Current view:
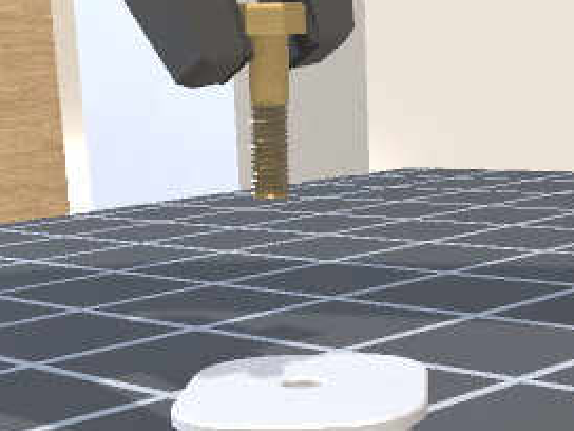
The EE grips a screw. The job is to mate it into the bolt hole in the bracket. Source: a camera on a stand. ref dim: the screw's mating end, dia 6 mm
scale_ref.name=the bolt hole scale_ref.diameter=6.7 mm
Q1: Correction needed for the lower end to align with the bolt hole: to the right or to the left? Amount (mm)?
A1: Right, 3.7 mm
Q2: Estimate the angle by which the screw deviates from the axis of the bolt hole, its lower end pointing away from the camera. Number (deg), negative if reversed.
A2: 3
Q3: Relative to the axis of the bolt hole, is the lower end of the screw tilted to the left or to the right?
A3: Left
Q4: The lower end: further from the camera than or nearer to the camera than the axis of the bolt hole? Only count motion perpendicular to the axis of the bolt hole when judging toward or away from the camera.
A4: Nearer
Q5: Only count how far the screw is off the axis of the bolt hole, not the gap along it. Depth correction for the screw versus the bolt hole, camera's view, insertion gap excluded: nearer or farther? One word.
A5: farther
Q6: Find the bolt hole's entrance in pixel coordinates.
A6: x=303, y=382
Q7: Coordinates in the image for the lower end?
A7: x=270, y=196
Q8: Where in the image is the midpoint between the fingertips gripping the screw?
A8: x=269, y=65
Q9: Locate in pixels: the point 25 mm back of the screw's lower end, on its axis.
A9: x=268, y=22
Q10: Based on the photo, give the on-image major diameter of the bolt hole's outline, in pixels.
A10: 41 px
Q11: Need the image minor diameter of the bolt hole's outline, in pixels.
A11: 10 px
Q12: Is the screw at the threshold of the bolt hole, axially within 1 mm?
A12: No
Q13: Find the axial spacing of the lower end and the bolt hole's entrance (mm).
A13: 30.3 mm
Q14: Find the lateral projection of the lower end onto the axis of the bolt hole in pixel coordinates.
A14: x=294, y=192
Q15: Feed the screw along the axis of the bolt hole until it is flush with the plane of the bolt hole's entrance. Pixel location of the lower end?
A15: x=280, y=391
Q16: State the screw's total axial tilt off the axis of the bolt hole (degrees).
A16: 4°
